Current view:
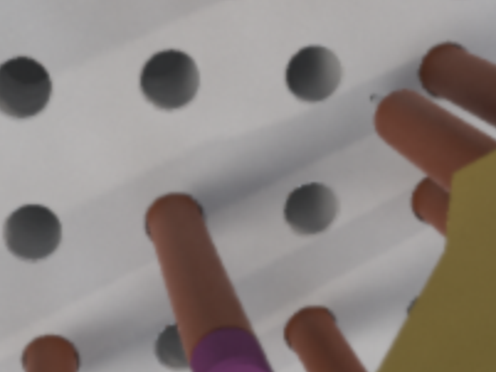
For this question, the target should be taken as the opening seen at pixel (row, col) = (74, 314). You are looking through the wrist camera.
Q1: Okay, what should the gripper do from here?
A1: Move the held marker 0.0138 m to the left and 0.0067 m toward the top of the picture. Then slide it straight in.
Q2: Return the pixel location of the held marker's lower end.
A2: [372, 97]
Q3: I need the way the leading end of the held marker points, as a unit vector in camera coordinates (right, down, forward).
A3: [-0.43, -0.30, 0.85]
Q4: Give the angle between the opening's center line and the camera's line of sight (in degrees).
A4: 20.1
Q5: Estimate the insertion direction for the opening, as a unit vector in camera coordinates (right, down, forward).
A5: [-0.43, -0.30, 0.85]
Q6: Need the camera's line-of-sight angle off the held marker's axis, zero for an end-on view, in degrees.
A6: 24.2
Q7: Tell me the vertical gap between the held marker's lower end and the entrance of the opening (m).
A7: 0.0054
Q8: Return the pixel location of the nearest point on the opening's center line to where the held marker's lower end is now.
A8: [320, 78]
